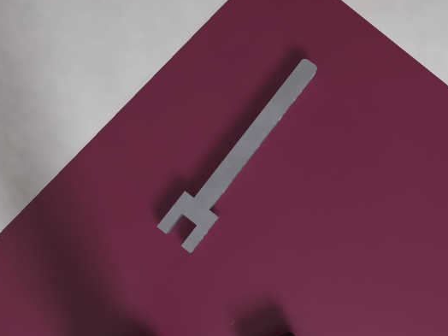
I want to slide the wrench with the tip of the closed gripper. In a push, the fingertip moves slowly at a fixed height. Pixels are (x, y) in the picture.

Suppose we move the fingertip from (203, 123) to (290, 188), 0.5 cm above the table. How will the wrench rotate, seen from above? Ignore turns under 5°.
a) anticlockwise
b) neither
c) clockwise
c
